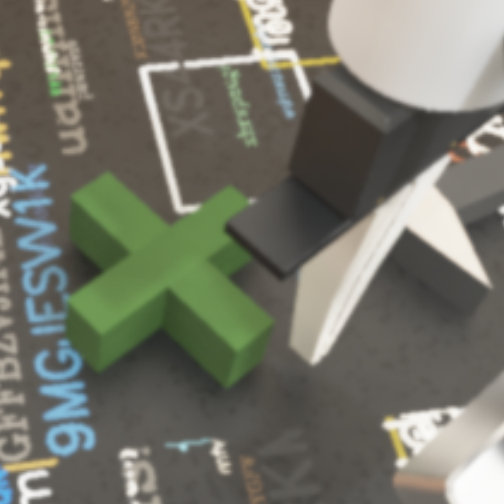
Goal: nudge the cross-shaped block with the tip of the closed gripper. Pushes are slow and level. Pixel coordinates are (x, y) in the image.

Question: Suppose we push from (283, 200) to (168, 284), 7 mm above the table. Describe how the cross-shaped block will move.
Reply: It slides along with almost no turn.
